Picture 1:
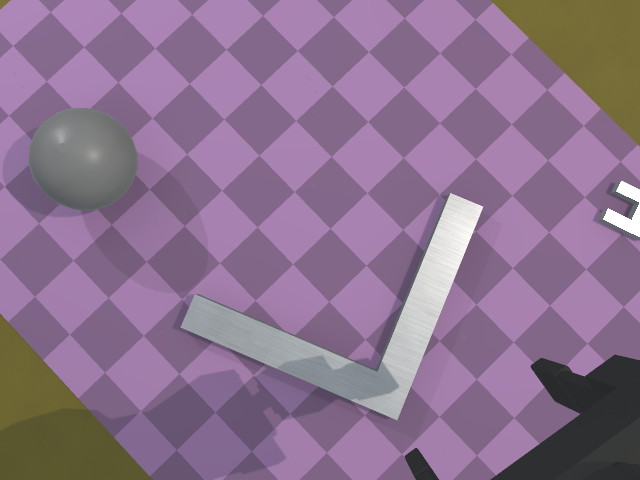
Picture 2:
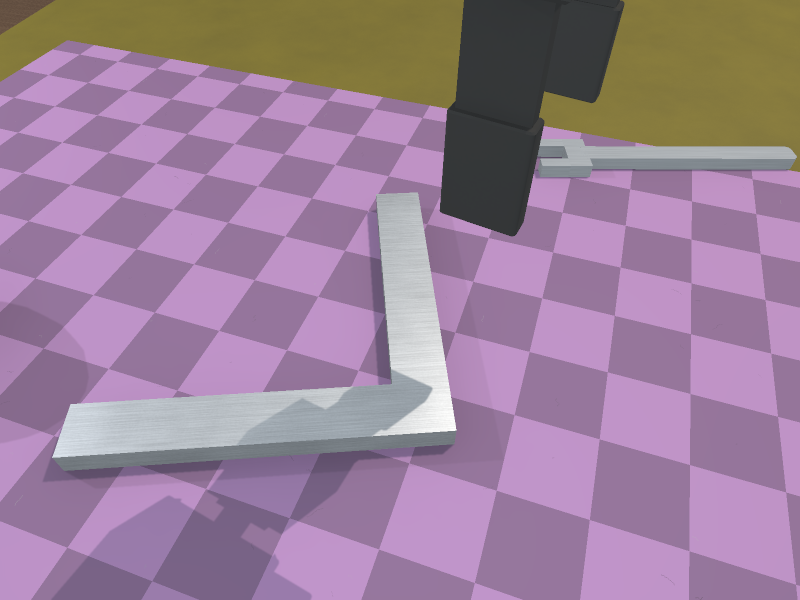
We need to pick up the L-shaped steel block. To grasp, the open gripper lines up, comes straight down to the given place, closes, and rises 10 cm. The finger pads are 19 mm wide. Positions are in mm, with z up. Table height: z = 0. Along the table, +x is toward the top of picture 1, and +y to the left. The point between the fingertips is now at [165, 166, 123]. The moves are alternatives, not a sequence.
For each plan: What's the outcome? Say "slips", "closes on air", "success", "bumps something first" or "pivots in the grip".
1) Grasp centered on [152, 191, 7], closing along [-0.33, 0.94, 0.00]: slips
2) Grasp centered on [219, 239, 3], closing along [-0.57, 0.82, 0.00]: bumps something first
